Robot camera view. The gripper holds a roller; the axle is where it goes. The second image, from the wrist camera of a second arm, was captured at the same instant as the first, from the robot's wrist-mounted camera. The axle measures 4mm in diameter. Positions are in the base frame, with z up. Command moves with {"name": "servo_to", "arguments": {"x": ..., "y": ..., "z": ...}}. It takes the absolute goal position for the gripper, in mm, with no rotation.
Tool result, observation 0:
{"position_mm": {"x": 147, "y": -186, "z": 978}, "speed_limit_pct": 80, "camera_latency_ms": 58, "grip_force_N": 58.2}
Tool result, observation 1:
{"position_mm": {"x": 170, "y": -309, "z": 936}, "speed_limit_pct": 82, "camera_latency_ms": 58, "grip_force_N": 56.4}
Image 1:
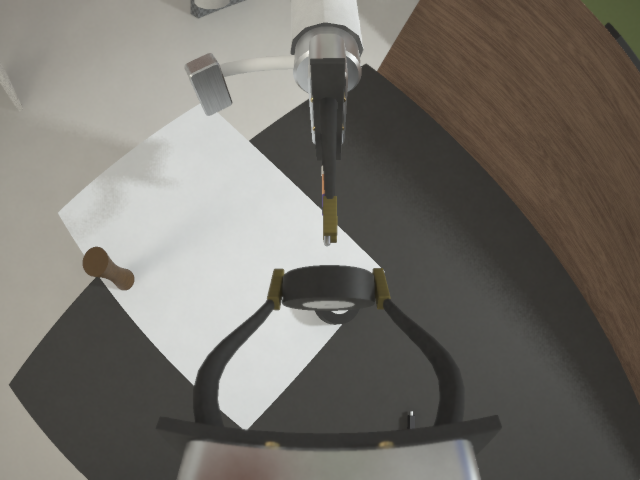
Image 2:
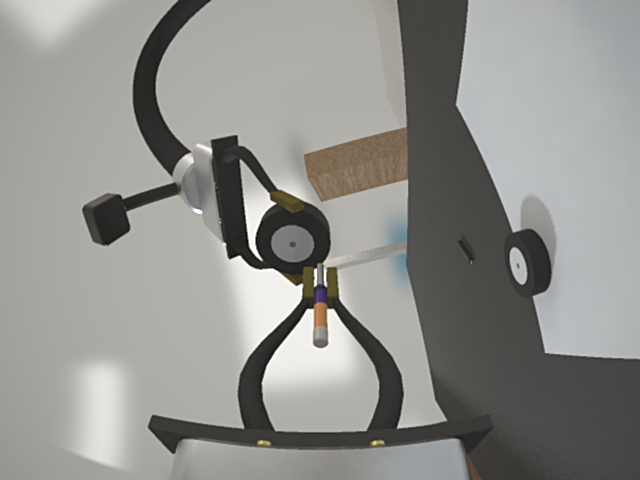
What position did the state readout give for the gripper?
{"x": 170, "y": -309, "z": 936}
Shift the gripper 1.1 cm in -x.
{"name": "servo_to", "arguments": {"x": 159, "y": -309, "z": 936}}
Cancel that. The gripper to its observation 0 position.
{"name": "servo_to", "arguments": {"x": 147, "y": -186, "z": 978}}
